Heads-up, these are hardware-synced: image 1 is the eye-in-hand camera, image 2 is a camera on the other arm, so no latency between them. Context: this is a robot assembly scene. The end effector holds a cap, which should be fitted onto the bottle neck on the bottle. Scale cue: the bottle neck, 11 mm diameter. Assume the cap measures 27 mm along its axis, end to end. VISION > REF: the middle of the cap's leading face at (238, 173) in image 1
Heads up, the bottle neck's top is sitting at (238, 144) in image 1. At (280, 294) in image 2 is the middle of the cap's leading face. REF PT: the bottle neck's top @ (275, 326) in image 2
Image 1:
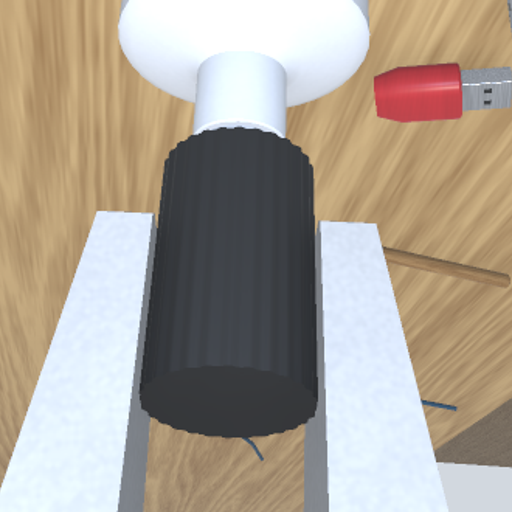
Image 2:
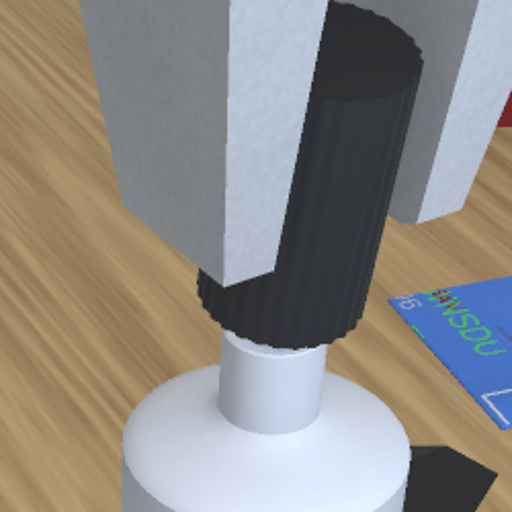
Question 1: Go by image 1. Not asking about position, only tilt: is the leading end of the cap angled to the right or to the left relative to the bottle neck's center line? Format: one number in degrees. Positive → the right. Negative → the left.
0
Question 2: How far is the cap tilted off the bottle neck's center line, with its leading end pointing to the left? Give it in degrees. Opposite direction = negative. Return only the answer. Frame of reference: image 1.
0
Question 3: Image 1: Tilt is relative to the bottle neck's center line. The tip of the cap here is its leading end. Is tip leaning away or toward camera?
away
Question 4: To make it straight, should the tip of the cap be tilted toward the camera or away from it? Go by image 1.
The tip should be tilted 8° toward the camera.
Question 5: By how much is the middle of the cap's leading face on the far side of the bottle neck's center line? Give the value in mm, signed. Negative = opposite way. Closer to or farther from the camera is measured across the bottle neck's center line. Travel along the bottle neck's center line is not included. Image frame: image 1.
-0.6
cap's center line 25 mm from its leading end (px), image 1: (229, 385)
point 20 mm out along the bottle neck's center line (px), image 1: (231, 310)
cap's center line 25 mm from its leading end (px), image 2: (324, 67)
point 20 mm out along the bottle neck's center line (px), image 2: (290, 143)
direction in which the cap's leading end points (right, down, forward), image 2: [-0.09, 0.63, 0.77]
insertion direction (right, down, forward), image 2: [-0.01, 0.72, 0.69]
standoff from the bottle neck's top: 4.1 mm
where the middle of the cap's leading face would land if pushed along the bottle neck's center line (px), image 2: (277, 329)
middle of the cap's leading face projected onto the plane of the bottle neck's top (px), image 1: (239, 142)
